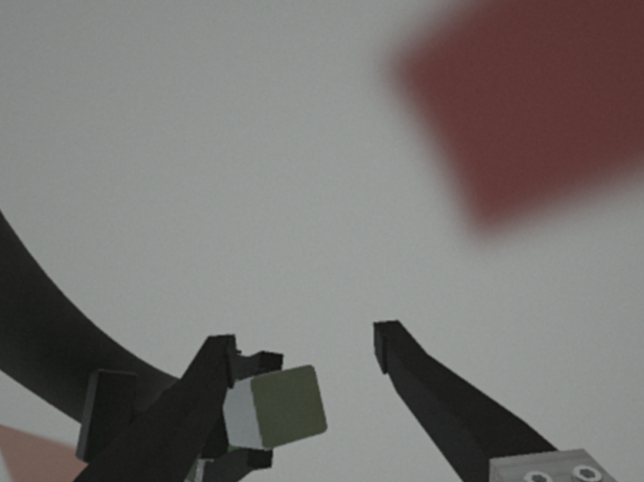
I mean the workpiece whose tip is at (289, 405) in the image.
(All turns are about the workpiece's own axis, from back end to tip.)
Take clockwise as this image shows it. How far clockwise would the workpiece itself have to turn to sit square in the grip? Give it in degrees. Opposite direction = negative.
20

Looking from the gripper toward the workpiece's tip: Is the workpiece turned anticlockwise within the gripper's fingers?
no

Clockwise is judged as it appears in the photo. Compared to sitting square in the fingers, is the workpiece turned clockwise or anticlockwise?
anticlockwise

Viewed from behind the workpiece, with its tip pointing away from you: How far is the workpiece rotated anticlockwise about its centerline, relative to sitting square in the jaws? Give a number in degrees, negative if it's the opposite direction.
-20
